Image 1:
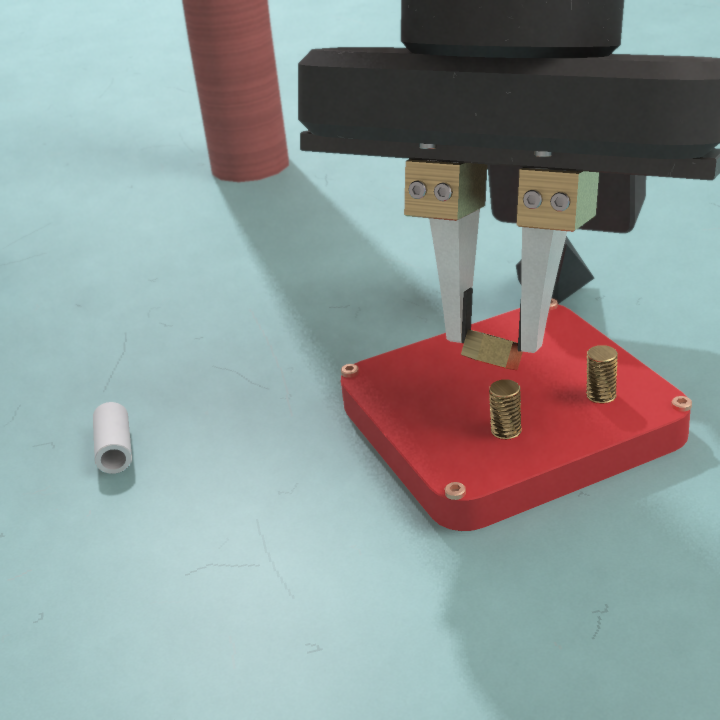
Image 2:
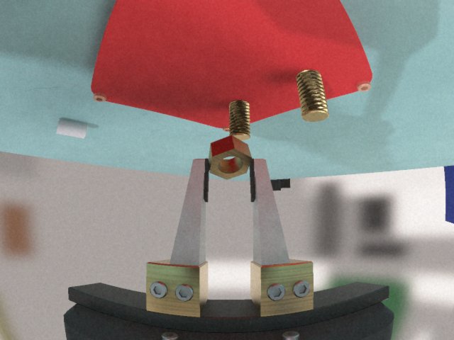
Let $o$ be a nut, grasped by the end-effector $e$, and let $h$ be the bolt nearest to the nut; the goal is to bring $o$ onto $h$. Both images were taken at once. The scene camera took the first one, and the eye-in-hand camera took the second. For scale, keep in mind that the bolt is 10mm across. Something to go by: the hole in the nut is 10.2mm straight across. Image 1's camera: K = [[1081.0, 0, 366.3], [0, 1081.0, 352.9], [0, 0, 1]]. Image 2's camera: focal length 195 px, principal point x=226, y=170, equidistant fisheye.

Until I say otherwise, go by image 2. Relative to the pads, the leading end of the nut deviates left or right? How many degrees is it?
8 deg left
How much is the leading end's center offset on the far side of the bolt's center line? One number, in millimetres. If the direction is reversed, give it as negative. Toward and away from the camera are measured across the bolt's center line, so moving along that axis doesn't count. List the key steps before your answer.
Image 2: leading end at x=227, y=151, bolt at x=239, y=137
Image 1: leading end at x=489, y=362, bolt at x=504, y=387
Let g be the gap along the axis, d the offset away from image 2's camera, and s the offset to the right in image 2
s ≈ -5.5 mm
In image 2 it looks 5.7 mm out along the axis: 0.96 g + 0.29 d + 0.01 s = 5.7
In image 1 it looks 7.9 mm out along the axis: 0.83 g - 0.54 d - 0.16 s = 7.9
Solving: g = 6.8 mm, d = -2.6 mm
So: -2.6
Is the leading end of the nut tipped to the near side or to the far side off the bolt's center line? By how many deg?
34 deg to the far side
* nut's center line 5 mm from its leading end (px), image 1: x=493, y=347
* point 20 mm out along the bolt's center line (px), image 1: x=502, y=333
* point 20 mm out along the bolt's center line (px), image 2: x=240, y=181
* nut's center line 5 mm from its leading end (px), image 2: x=229, y=159
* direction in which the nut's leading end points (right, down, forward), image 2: [-0.13, -0.74, 0.66]
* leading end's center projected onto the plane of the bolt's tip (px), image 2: x=227, y=136
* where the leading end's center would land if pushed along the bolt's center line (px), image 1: x=489, y=380
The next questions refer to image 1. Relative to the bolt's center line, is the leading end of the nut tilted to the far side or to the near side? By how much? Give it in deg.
30 deg to the near side
